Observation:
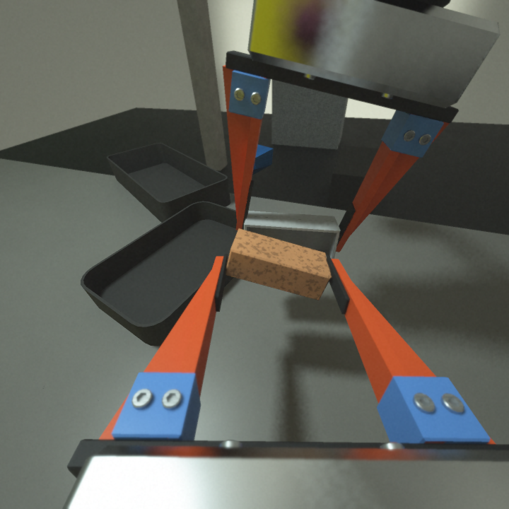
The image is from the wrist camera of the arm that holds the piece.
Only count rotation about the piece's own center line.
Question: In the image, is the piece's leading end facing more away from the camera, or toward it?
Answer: away
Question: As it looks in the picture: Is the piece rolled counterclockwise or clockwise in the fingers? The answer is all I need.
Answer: clockwise
